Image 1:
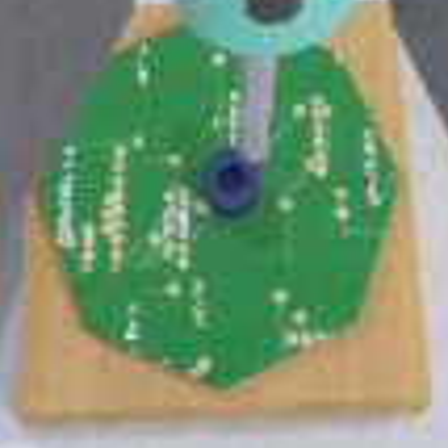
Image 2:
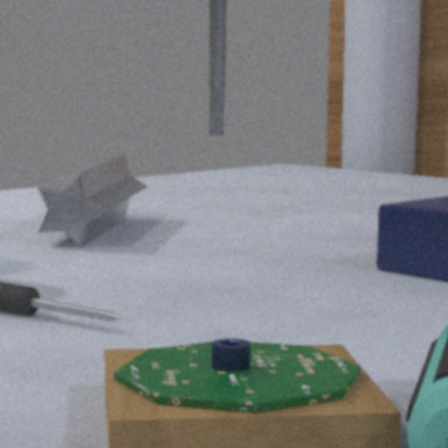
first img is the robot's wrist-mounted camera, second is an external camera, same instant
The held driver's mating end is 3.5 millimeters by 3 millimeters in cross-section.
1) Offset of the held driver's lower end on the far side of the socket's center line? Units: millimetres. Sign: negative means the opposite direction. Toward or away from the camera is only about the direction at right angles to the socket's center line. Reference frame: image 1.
-9.7
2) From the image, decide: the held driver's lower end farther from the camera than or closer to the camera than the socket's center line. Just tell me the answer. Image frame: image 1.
Closer
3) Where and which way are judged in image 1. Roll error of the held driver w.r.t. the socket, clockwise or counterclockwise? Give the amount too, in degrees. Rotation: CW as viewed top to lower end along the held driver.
Unclear from this view: somewhere between 21.0° clockwise and 17.0° counterclockwise. I'd look again from closer, or from another side.
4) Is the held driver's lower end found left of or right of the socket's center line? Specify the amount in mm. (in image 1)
2.8 mm right
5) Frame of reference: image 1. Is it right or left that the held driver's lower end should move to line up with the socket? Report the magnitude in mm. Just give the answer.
2.8 mm left
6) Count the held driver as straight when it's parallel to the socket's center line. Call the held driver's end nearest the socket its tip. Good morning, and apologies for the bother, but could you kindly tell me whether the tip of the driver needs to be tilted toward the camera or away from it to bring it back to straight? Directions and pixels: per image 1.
Away
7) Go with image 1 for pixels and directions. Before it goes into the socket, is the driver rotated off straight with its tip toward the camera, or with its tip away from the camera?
It's rotated with its tip toward the camera.
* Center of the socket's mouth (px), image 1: [230, 177]
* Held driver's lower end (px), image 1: [253, 149]
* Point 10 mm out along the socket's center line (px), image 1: [231, 153]
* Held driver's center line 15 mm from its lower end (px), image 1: [256, 82]
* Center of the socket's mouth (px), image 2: [231, 342]
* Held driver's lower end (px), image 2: [216, 134]
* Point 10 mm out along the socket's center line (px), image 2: [231, 295]
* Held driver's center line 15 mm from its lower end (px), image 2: [217, 60]
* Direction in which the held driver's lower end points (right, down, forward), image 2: [0.00, 0.93, 0.38]
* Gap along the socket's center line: 41.9 mm
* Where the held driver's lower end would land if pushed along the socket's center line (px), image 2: [215, 332]
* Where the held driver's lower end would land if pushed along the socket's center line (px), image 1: [249, 252]
